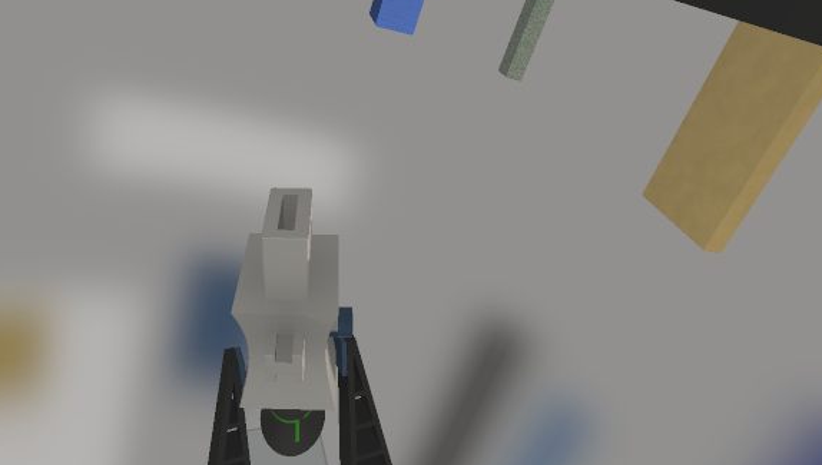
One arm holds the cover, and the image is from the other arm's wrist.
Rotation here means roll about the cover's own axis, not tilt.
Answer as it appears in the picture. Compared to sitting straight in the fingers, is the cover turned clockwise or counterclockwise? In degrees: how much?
clockwise, 19°

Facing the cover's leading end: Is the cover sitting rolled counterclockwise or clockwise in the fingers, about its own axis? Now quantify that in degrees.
clockwise, 19°

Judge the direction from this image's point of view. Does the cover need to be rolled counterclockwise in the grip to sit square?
yes
